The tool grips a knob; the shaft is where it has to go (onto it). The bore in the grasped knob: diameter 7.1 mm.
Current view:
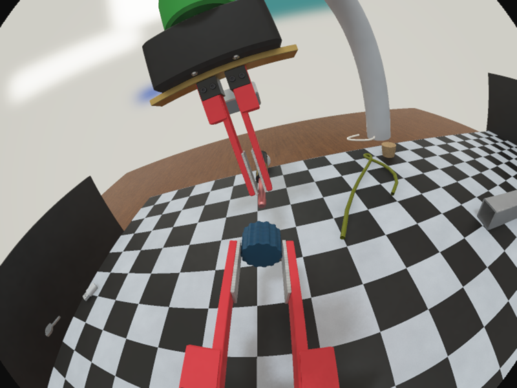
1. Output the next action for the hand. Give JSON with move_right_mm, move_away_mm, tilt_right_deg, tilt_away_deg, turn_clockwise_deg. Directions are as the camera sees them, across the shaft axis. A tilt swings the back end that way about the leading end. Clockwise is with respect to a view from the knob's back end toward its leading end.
{"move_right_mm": 0.0, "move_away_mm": 0.0, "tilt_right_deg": 0, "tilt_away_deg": 0, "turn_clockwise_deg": 0}
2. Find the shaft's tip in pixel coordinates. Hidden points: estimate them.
[261, 206]
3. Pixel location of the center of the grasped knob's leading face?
[261, 234]
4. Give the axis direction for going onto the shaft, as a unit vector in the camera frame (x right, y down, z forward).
[0.02, -0.58, 0.81]
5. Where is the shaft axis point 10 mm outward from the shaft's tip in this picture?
[261, 213]
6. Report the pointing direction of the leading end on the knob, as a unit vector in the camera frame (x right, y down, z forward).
[0.02, -0.58, 0.81]
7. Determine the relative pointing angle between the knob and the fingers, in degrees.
4
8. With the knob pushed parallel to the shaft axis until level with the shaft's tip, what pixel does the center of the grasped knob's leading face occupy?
[261, 206]
